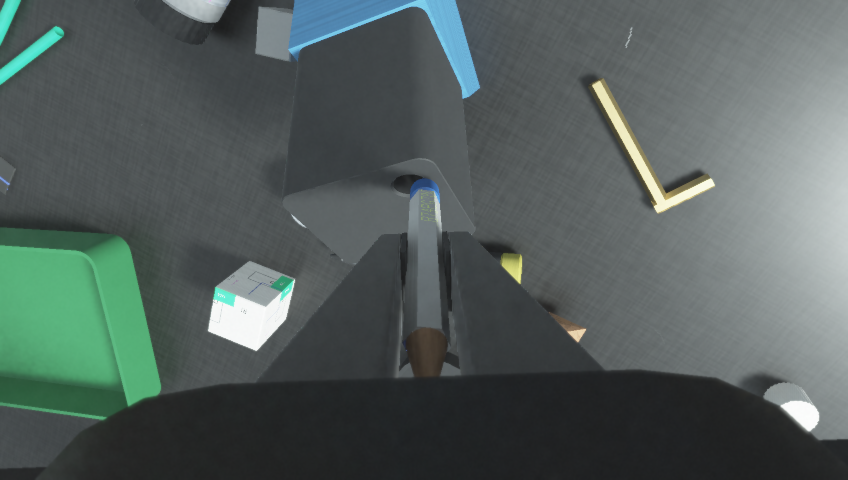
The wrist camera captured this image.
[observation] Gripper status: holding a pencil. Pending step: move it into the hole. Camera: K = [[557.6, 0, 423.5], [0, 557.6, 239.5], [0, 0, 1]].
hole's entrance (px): [409, 186]
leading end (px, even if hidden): [424, 191]
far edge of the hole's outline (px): [410, 195]
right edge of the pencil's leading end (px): [435, 190]
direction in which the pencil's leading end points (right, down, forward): [0.00, -0.43, 0.90]
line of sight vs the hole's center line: 53°
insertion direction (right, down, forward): [-0.04, -0.86, 0.52]
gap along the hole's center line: 2.9 mm
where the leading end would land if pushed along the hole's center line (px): [424, 183]
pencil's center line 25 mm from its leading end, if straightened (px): [427, 263]
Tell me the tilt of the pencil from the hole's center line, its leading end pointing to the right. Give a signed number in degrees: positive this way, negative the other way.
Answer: 1
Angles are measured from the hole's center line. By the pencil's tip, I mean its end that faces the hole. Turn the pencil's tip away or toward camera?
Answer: toward
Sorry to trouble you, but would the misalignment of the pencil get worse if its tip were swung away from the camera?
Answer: Yes
